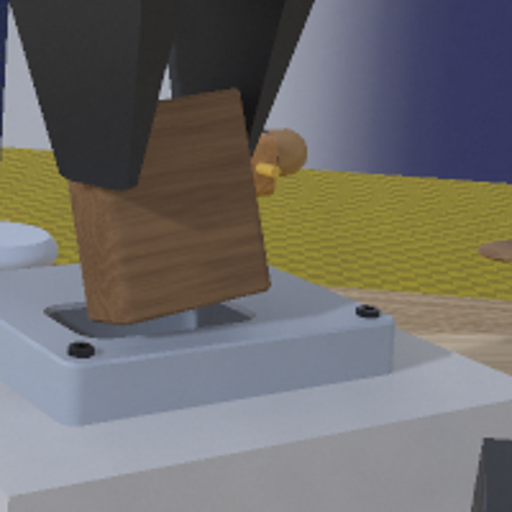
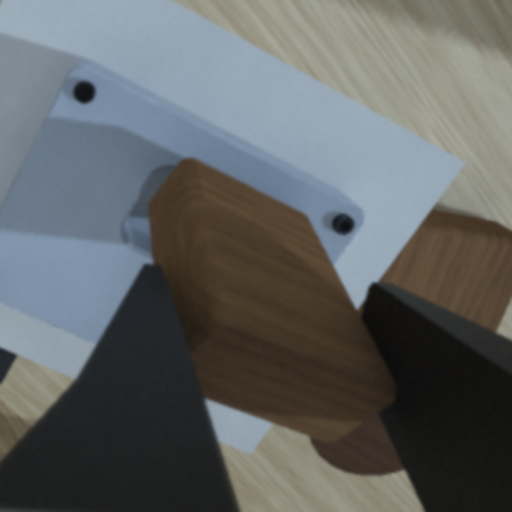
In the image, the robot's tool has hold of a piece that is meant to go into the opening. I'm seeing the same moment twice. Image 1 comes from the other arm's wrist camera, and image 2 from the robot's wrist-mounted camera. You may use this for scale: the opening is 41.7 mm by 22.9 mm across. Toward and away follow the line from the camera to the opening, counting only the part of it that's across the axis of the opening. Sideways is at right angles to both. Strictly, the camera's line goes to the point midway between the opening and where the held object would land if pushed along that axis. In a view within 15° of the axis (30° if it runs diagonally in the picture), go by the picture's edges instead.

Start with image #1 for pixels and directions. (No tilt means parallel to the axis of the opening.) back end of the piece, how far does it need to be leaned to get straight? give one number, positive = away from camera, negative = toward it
-7°

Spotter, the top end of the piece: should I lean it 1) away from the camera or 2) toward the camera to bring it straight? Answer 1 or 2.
2

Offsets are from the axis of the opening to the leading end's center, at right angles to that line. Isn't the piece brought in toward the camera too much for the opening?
Yes

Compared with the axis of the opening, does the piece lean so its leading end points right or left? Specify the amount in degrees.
12 degrees right

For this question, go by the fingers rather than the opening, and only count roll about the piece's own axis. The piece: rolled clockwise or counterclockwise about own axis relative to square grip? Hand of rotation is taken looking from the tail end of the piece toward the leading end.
Clockwise

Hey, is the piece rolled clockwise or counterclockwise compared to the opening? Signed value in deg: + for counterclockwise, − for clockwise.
-2

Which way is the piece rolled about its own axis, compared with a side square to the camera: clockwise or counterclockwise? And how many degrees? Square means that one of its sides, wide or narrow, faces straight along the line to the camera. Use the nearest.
29 degrees counterclockwise
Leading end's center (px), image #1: [181, 305]
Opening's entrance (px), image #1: [151, 313]
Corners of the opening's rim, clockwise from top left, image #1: [39, 308], [202, 289], [261, 317], [91, 339]
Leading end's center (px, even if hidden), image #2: [228, 211]
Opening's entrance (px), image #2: [211, 236]
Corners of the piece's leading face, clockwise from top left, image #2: [186, 155], [307, 217], [265, 260], [148, 205]
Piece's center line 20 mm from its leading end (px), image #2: [248, 277]
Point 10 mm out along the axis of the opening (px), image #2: [219, 258]
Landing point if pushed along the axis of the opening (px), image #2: [224, 204]
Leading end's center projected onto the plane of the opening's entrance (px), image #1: [180, 324]

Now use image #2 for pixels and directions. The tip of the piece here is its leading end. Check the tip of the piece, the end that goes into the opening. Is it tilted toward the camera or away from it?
Toward the camera

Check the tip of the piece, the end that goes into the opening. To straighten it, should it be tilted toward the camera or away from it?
Away from it

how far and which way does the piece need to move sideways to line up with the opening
6.3 mm left

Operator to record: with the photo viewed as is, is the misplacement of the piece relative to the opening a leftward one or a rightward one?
Rightward
